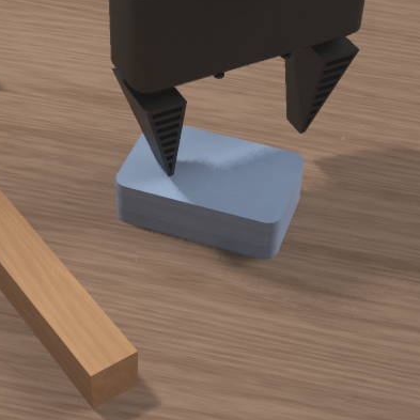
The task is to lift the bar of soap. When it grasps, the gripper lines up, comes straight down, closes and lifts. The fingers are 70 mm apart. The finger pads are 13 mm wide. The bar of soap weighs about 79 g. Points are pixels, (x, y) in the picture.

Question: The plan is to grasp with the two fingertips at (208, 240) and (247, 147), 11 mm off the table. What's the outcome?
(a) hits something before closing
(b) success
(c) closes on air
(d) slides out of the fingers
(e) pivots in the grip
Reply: b
